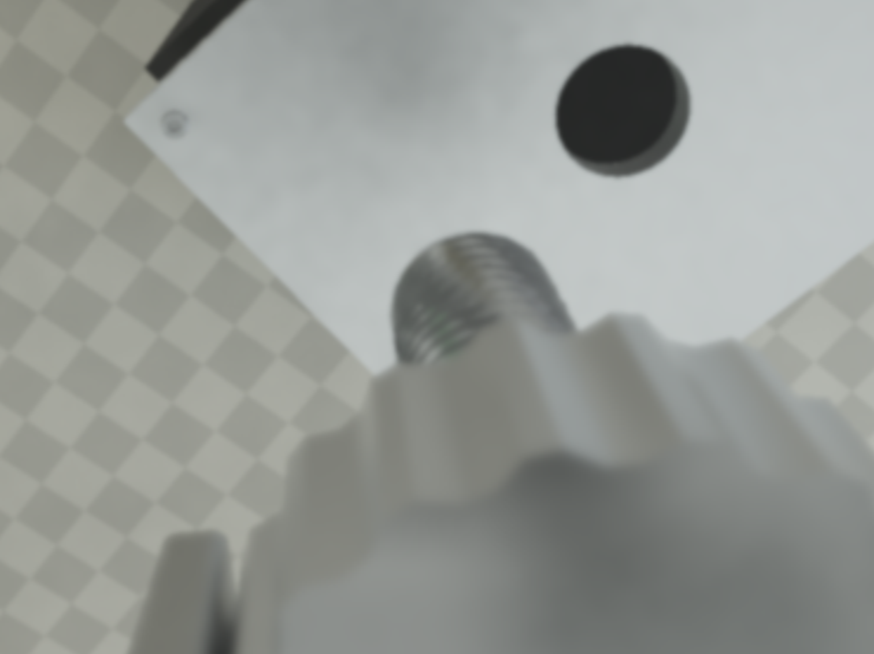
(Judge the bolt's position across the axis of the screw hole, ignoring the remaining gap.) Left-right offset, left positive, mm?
27.1 mm
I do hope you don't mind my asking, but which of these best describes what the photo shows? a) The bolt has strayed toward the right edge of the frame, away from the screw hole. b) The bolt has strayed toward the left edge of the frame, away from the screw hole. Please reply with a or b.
b
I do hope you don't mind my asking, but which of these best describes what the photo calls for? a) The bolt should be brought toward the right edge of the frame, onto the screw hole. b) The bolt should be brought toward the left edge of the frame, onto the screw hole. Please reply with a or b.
a
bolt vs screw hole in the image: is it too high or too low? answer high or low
low
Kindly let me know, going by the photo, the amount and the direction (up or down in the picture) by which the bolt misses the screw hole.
Down, 12.8 mm
